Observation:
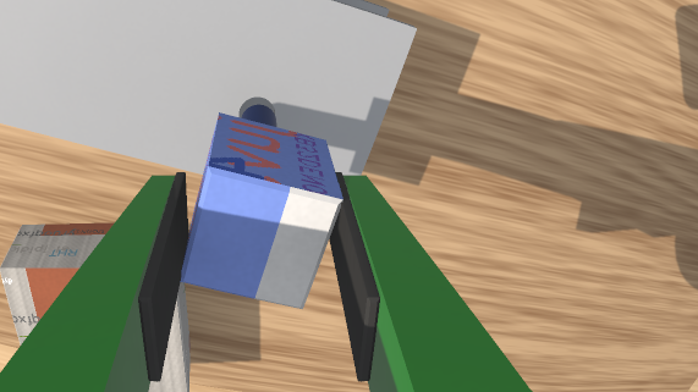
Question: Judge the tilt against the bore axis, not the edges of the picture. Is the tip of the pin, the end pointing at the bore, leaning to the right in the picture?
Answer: Yes

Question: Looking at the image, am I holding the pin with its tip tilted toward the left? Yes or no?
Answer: No

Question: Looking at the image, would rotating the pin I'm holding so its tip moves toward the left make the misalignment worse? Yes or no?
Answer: No

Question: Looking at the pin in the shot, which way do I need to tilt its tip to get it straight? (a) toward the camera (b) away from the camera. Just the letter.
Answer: a
